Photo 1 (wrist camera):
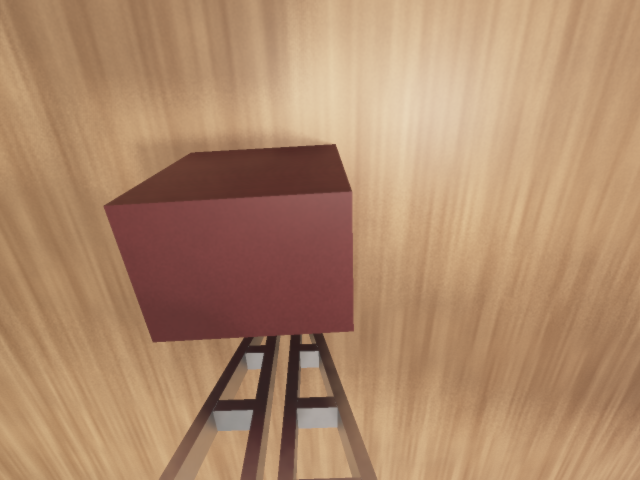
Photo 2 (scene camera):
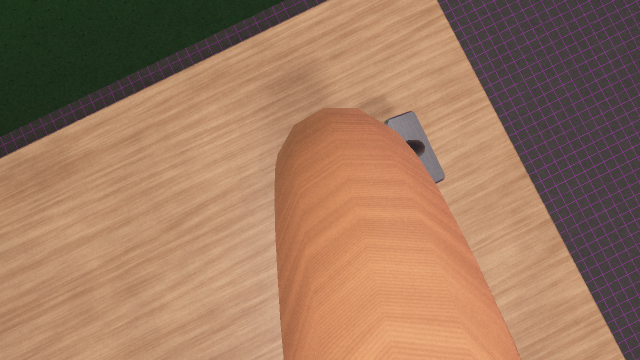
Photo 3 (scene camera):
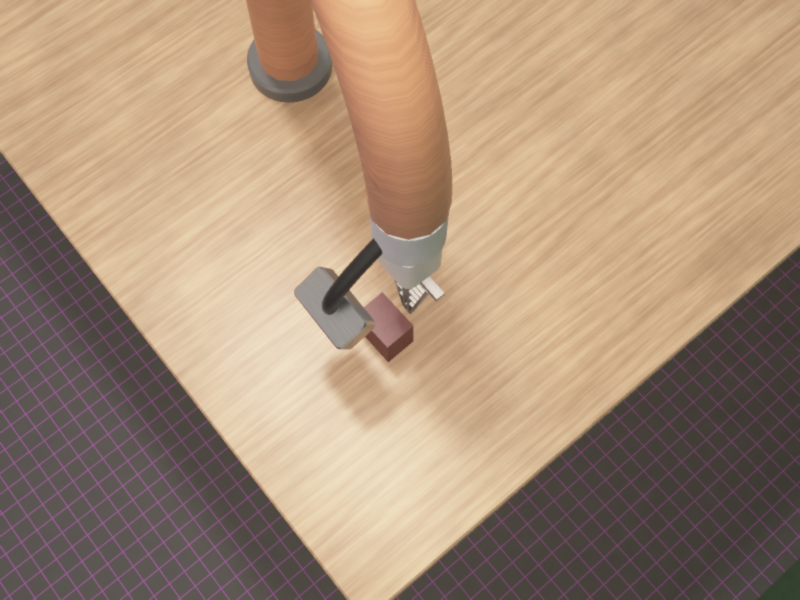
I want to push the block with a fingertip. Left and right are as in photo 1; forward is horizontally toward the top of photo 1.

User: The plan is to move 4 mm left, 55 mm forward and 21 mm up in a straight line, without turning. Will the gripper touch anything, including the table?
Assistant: Yes
